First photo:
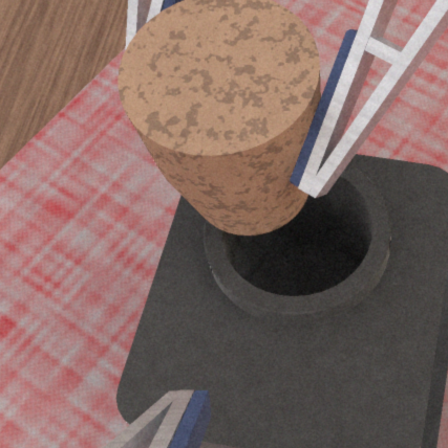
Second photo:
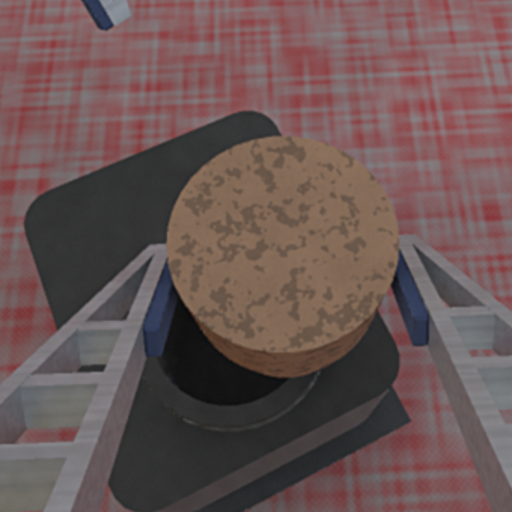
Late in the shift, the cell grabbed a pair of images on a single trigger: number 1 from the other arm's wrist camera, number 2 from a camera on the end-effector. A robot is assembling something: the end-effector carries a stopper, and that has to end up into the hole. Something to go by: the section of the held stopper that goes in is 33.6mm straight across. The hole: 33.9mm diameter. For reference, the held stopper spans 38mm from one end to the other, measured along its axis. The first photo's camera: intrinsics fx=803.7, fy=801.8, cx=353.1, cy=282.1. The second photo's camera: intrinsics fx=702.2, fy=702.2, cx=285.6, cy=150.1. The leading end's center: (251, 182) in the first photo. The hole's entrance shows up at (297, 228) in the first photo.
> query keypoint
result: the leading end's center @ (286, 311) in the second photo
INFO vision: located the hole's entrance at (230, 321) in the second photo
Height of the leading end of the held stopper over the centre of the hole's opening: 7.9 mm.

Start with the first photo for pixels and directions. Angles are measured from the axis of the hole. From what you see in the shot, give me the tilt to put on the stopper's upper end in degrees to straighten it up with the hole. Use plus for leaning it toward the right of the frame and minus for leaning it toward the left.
2°

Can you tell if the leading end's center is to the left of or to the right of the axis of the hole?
left

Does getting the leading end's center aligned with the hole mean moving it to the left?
no

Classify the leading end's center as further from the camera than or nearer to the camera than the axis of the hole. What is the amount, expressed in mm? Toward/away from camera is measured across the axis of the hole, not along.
further, 8.7 mm

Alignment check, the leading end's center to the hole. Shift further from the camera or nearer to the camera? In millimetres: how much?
nearer, 8.7 mm

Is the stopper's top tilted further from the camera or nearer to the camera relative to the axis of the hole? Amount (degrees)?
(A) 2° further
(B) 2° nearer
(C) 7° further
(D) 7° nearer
B
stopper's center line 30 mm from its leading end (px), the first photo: (227, 99)
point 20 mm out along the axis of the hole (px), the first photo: (289, 178)
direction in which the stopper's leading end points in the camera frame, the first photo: [0.04, 0.40, 0.91]
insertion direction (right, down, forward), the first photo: [0.01, 0.44, 0.90]
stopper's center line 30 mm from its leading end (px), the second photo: (283, 255)
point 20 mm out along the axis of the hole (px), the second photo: (221, 294)
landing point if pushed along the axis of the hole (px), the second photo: (286, 320)
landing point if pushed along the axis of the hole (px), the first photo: (256, 201)

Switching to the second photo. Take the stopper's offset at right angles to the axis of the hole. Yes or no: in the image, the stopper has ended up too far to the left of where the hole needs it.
No

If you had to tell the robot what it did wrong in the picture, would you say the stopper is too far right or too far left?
I'd say it's too far right.
